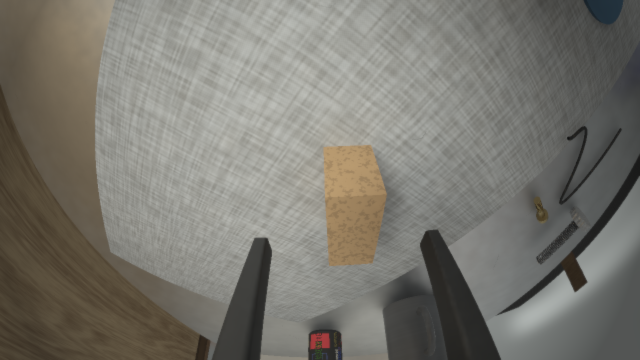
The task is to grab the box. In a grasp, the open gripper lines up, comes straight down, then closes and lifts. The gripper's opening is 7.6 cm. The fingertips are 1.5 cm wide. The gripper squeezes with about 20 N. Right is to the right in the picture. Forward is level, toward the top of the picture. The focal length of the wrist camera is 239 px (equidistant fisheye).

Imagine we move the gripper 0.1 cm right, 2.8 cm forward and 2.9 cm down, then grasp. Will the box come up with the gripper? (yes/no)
no

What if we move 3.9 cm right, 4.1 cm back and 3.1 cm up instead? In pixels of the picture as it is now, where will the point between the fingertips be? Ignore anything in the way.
(411, 321)

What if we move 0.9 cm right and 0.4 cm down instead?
(366, 235)
